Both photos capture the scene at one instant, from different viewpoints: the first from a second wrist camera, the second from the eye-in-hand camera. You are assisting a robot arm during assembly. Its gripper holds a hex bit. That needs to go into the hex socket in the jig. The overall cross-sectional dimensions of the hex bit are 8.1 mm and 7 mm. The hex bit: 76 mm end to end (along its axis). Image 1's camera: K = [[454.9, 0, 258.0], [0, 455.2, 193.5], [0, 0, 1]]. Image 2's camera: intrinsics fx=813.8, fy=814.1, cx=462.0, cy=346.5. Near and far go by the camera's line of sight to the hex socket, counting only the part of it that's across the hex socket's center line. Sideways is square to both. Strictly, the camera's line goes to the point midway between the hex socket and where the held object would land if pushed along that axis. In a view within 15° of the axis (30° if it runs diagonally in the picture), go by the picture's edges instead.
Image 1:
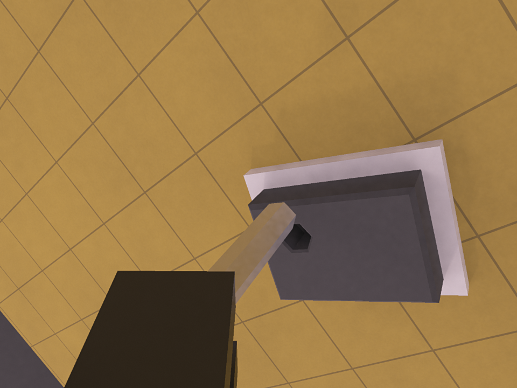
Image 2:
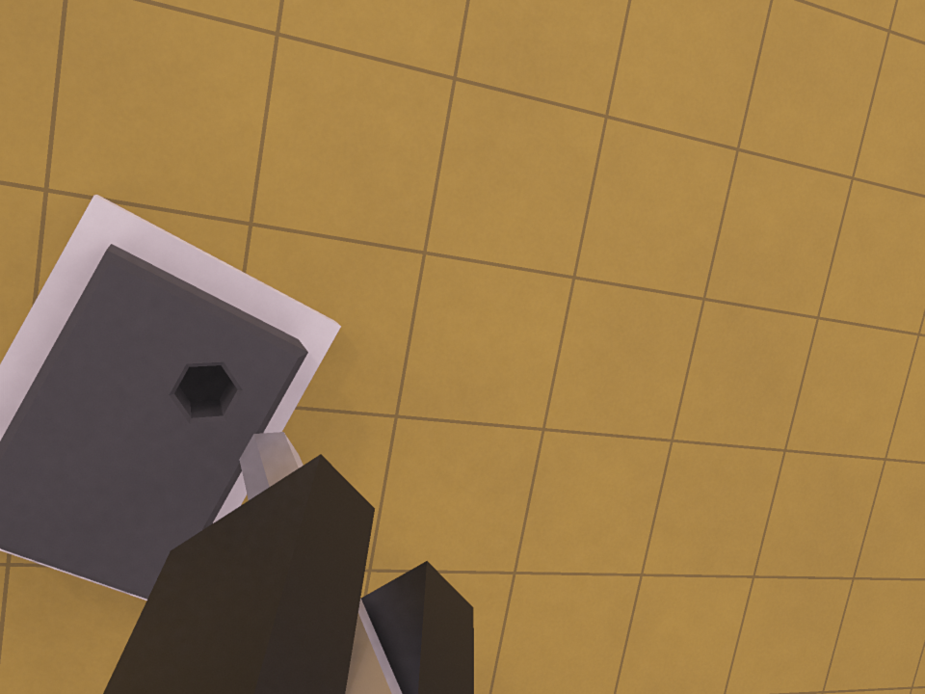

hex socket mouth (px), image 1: (295, 238)
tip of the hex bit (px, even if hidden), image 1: (281, 215)
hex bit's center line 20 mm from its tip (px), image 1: (243, 261)
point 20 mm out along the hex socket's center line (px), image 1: (263, 282)
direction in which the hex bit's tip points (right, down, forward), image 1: [0.43, -0.43, 0.79]
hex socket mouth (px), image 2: (206, 392)
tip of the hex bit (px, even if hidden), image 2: (268, 455)
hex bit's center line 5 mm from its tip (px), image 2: (272, 467)
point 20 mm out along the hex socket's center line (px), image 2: (213, 434)
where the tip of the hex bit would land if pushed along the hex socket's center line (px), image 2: (263, 439)
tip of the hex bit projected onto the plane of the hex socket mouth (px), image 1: (293, 201)

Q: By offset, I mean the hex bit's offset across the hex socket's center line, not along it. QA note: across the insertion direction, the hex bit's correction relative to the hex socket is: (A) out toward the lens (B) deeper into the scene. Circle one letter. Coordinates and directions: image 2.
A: A

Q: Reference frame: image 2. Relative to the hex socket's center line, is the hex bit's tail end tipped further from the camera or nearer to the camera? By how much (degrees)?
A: 0 degrees

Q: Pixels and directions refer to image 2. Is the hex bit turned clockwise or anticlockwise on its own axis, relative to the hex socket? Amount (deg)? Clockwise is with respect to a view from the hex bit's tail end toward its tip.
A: 0 degrees

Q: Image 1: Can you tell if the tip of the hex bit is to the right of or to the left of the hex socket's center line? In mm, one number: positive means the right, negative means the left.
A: -6.2

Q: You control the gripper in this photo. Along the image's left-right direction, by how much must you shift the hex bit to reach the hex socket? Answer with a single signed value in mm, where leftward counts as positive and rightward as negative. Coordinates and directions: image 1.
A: -6.2 mm
